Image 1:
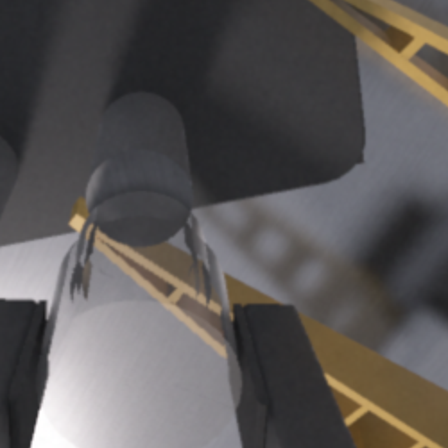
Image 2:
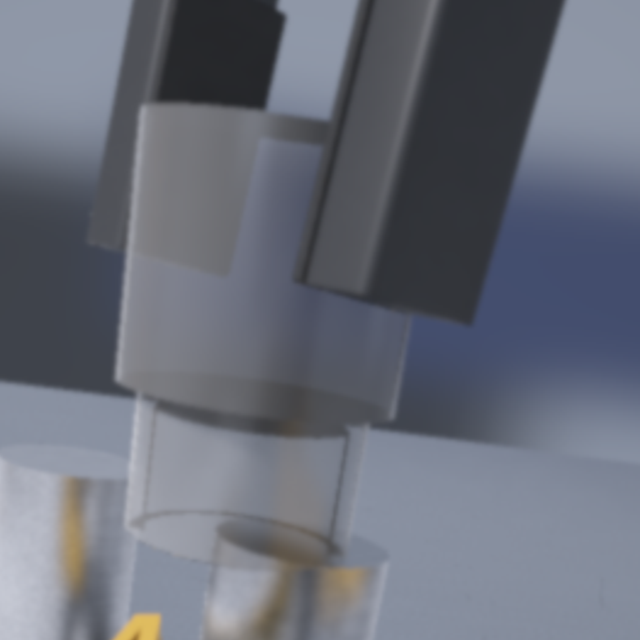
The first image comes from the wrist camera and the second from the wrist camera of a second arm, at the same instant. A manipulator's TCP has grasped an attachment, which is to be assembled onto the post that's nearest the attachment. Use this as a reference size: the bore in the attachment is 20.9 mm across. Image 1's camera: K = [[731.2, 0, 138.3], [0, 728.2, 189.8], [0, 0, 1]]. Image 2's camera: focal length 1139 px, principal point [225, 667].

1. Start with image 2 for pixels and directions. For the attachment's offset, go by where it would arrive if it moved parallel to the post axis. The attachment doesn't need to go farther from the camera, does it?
Yes, it does.
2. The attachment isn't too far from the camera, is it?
No, it isn't.
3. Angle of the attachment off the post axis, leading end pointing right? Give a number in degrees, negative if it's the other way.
+0.8
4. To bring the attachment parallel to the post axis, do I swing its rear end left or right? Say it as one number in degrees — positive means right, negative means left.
+0.8
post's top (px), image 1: [139, 199]
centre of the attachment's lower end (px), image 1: [141, 248]
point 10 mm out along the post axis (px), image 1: [138, 223]
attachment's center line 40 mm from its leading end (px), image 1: [138, 383]
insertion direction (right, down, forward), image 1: [0.01, -0.40, 0.92]
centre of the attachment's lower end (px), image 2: [236, 538]
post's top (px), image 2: [302, 541]
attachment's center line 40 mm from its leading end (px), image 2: [290, 139]
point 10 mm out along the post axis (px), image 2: [317, 455]
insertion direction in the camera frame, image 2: [-0.14, 0.93, 0.35]
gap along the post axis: 0.0008 m
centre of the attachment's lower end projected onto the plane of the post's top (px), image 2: [235, 545]
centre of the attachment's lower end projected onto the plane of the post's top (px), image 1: [141, 246]
